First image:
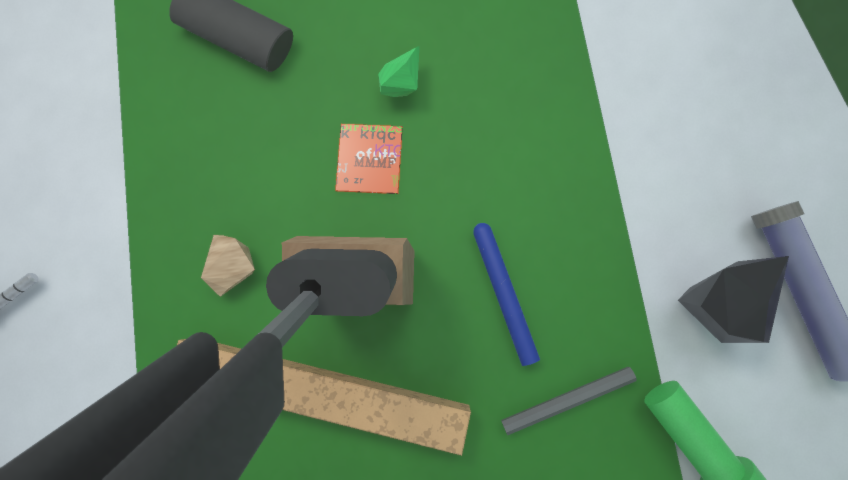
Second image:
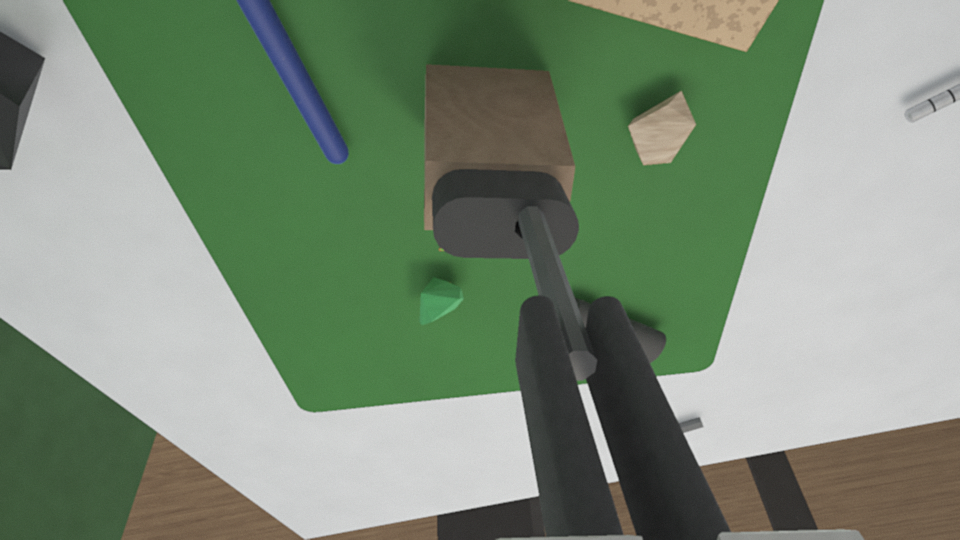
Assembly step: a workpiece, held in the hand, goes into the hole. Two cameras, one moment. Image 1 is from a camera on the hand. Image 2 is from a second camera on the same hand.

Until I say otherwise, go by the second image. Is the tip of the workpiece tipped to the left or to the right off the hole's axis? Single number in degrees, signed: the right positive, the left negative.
1
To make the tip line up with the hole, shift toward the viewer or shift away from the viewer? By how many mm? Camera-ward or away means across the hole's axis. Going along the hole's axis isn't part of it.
Away, 3.3 mm
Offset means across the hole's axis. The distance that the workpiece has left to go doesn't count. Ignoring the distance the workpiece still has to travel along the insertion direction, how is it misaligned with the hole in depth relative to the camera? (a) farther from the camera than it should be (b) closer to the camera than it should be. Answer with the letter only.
b
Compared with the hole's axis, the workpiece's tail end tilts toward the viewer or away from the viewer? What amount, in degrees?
Toward, 1°
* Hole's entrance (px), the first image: [310, 289]
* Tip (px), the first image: [308, 301]
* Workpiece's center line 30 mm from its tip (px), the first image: [279, 330]
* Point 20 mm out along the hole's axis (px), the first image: [291, 305]
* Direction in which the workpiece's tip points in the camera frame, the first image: [0.02, -0.15, 0.99]
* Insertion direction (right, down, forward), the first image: [0.04, -0.13, 0.99]
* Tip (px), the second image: [531, 217]
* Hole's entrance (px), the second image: [527, 227]
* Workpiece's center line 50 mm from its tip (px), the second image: [560, 308]
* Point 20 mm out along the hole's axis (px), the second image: [538, 259]
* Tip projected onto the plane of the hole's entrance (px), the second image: [530, 215]
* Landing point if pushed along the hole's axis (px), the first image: [309, 300]
